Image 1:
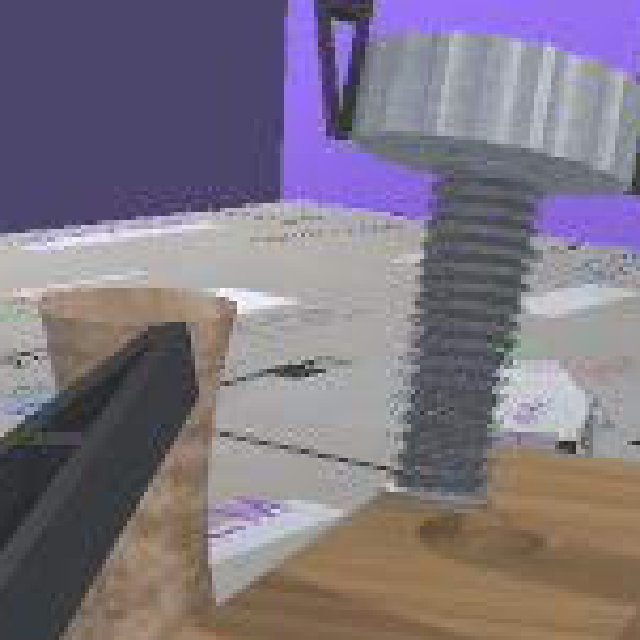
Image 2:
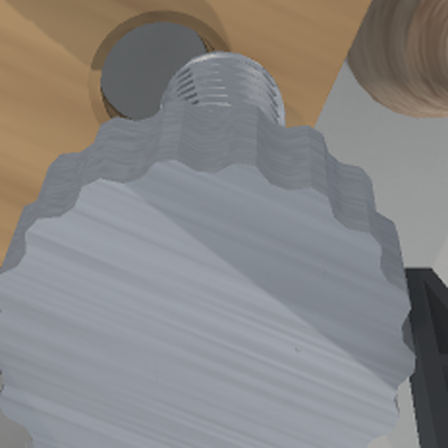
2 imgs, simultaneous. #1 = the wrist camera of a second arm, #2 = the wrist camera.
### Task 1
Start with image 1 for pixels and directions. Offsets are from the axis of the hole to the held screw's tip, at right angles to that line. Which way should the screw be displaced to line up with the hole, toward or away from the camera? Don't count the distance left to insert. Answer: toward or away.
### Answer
toward

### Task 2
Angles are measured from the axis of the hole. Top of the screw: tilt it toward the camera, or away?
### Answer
Toward

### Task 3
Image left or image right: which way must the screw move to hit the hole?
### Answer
Image right

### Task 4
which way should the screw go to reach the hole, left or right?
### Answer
right

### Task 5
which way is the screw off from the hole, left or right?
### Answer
left

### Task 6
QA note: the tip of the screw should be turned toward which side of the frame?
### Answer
Right

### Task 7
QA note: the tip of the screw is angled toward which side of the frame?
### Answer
Left
